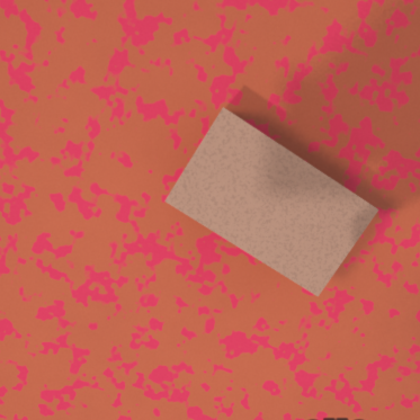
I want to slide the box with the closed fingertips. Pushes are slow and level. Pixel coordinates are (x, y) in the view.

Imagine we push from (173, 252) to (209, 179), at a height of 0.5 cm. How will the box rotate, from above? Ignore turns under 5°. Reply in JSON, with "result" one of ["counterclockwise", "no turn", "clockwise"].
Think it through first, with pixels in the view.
In the view, it goes mostly up.
The center of mass is at (268, 199). Projected to the push's height, it's at (265, 195).
The push's line passes left of the center of mass.
Pushing up, left of the center of mass, turns it clockwise.
Answer: {"result": "clockwise"}
